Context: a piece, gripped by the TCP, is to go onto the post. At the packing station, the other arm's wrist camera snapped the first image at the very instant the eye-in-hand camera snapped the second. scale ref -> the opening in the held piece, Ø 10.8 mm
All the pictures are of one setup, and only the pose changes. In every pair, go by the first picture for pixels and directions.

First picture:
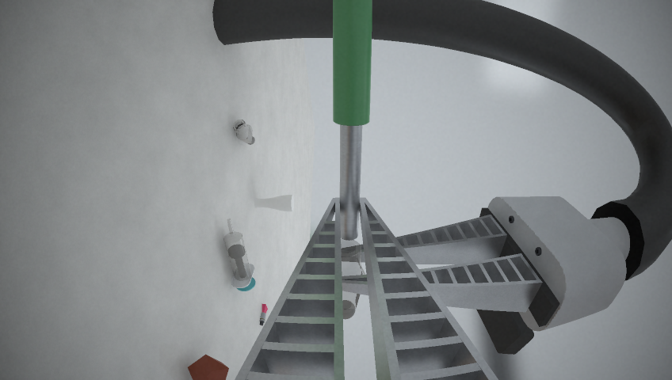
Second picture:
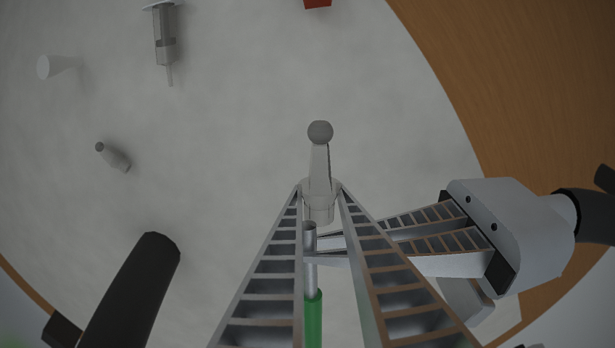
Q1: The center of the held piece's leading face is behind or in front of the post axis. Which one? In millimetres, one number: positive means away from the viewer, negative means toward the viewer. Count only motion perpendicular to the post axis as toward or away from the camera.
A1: -6.6

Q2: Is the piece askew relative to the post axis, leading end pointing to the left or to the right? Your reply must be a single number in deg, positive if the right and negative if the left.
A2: -1

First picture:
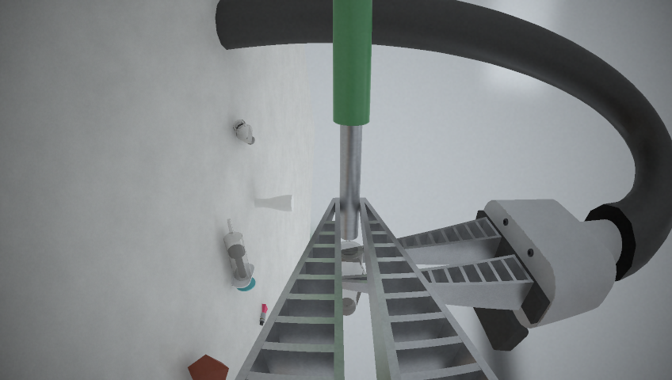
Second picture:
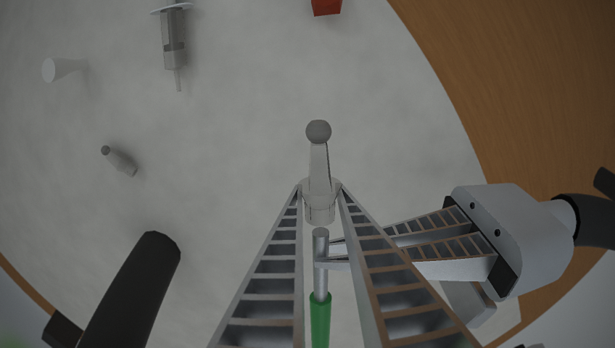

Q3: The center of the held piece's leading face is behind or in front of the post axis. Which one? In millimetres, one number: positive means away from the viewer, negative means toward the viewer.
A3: 0.2

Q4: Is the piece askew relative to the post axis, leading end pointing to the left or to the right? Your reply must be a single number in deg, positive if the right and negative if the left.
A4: 0

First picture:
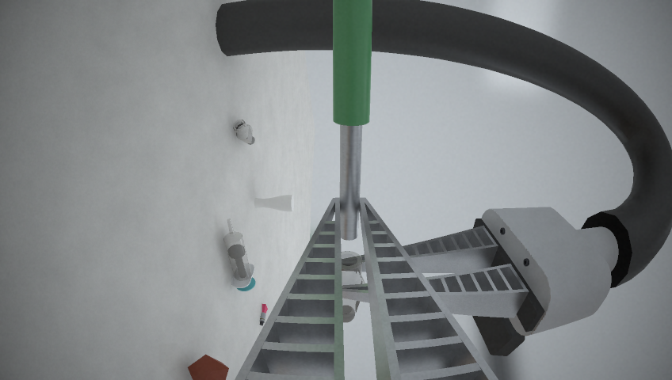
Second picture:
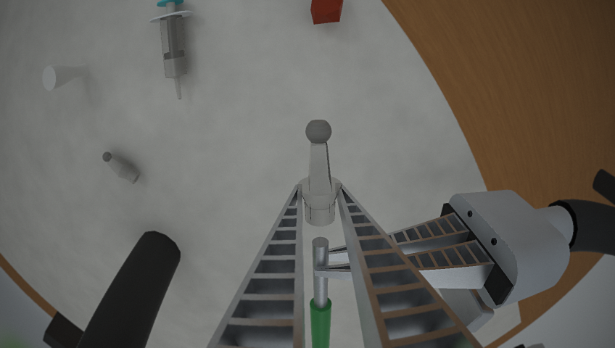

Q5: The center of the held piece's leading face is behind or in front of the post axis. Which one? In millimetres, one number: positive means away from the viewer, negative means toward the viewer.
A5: 0.0

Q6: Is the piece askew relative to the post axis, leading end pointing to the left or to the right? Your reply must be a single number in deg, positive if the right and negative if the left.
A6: 0
